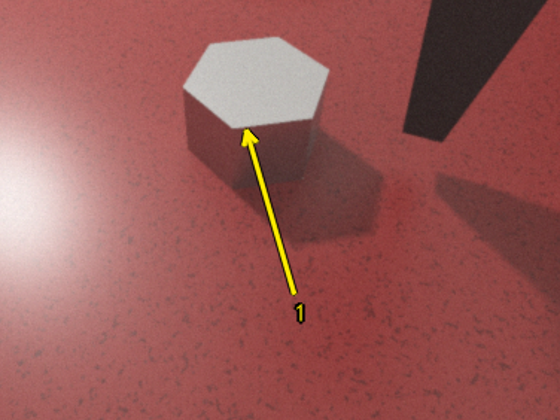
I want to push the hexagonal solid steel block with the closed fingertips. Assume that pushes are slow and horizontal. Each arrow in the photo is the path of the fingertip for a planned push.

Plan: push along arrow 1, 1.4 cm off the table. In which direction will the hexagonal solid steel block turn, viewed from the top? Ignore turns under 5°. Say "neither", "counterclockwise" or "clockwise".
clockwise
